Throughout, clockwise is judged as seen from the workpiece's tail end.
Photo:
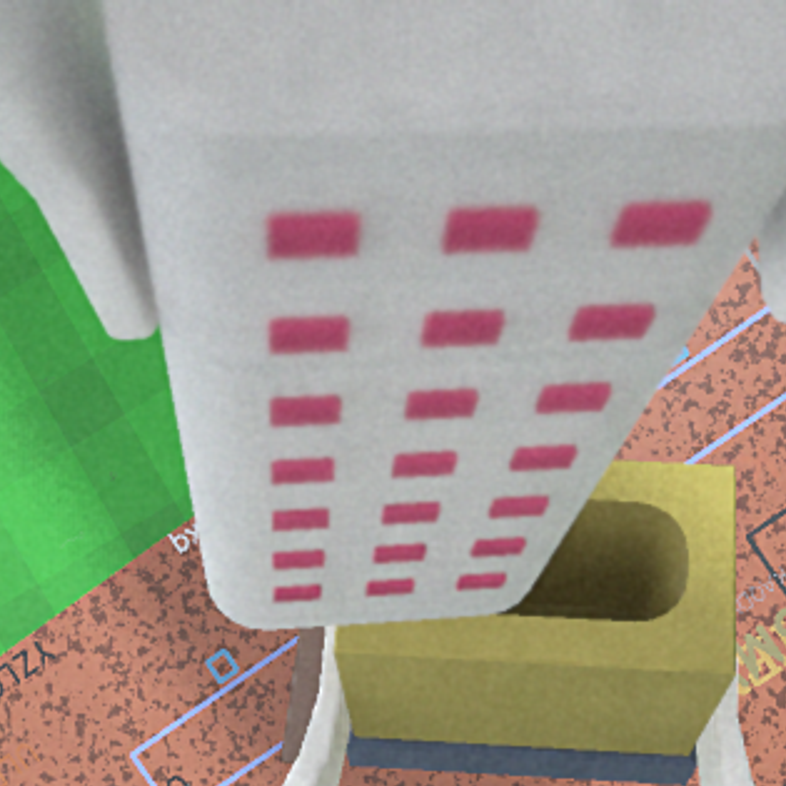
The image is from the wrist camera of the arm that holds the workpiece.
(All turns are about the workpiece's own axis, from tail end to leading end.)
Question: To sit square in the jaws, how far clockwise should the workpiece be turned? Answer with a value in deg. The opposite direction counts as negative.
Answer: 5
